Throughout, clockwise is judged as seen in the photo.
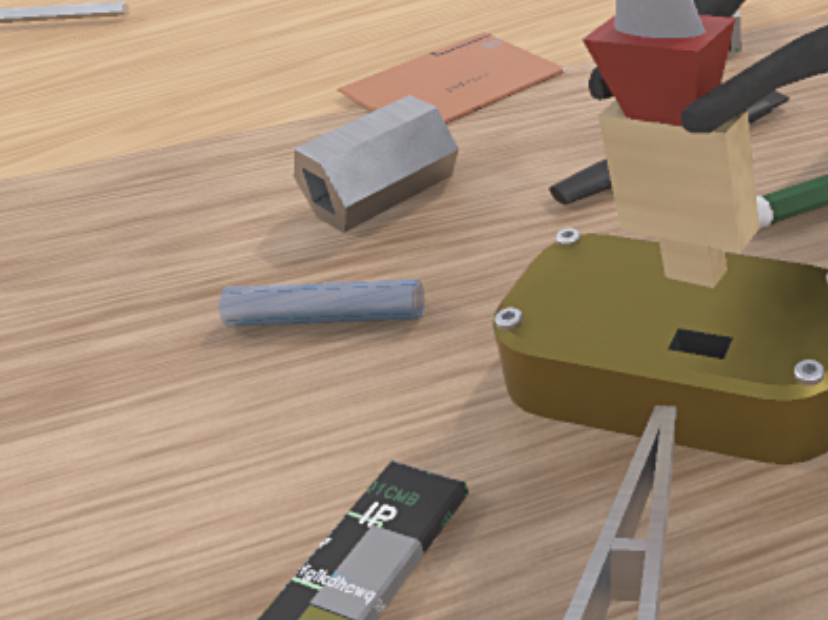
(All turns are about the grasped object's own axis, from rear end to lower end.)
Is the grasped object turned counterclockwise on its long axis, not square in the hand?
Yes
